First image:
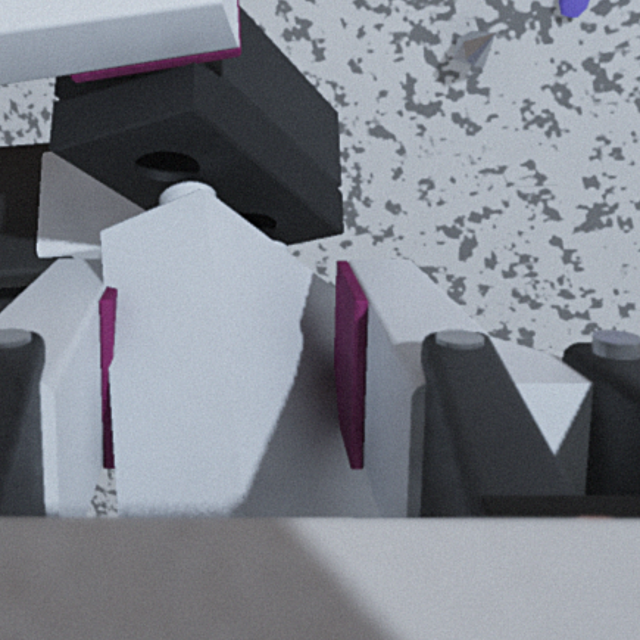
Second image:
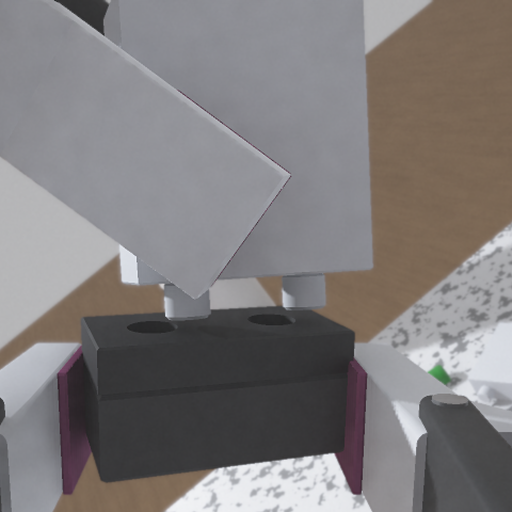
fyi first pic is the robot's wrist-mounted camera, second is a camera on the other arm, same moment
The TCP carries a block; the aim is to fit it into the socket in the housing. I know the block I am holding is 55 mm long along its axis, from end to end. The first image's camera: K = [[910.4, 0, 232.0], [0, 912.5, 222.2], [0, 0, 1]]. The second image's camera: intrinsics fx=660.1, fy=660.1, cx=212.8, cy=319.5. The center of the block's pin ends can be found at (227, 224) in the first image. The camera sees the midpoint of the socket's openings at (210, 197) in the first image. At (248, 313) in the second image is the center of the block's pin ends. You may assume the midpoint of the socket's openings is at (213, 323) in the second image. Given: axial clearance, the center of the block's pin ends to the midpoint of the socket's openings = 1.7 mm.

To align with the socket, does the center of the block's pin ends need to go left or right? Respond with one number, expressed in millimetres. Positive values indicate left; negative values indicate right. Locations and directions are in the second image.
6.3
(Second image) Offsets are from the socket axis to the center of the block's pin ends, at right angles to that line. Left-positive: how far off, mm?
-6.3 mm
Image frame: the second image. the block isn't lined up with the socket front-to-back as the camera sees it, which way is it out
back, away from the camera
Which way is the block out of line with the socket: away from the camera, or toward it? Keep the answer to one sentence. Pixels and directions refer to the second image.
It is out of line away from the camera.
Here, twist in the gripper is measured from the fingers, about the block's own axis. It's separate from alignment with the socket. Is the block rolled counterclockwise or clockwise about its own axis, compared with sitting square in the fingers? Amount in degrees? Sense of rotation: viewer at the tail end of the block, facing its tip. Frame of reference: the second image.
30° counterclockwise
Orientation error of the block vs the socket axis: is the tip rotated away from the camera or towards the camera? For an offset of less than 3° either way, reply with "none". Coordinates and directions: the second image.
towards
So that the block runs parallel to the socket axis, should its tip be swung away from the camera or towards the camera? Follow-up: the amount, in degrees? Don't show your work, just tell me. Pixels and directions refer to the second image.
8° away
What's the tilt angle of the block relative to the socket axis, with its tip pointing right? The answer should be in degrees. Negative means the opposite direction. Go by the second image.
4
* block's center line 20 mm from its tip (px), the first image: (244, 345)
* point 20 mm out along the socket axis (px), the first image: (208, 327)
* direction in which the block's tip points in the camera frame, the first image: [-0.12, -0.86, 0.49]
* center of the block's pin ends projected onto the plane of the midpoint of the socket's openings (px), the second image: (247, 322)
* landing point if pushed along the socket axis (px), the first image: (227, 214)
